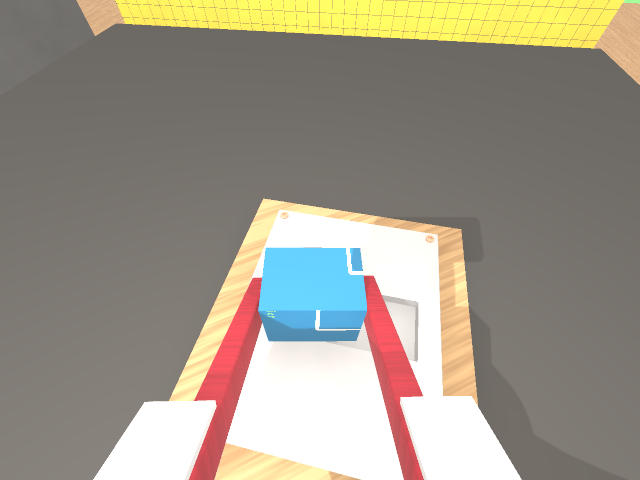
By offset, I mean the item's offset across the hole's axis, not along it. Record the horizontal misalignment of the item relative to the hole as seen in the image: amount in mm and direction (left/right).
34 mm left

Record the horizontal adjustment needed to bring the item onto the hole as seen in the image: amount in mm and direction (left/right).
34 mm right

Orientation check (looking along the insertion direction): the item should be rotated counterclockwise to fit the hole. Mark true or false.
False

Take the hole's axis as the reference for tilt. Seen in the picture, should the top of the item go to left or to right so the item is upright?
left

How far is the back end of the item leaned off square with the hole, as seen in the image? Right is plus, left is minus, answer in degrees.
1.6°
